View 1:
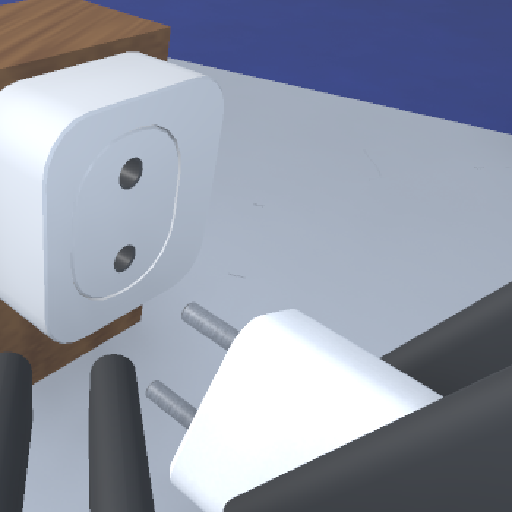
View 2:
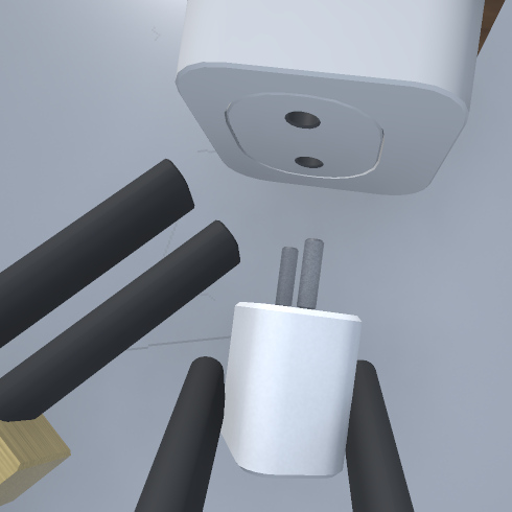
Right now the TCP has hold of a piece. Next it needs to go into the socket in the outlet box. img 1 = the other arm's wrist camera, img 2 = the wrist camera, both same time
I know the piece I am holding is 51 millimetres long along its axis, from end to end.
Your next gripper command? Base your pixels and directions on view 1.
Tilt the piece's tail end 2° to the near side, pivoting on its tip. Twist it 23° counterclockwise, as seen from its tail end. Shift the piece 17.8 mm toward the top of the picture and 16.3 mm to the near side. Then guide it straight in.
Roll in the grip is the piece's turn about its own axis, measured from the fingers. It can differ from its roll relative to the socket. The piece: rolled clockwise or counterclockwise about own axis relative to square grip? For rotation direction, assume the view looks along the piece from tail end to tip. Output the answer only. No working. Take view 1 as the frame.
clockwise
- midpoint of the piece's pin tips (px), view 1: x=168, y=349
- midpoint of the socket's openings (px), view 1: x=127, y=218
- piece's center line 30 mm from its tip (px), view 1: x=293, y=440
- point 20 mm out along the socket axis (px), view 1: x=207, y=263
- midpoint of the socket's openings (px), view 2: x=306, y=143
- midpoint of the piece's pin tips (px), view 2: x=301, y=244
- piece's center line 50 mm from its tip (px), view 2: x=275, y=446
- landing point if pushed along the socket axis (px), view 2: x=310, y=185
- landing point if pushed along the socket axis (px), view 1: x=118, y=315
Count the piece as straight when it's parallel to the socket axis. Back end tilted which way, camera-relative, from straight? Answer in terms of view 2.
Away from the camera.
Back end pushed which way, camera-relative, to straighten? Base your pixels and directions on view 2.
Toward the camera.
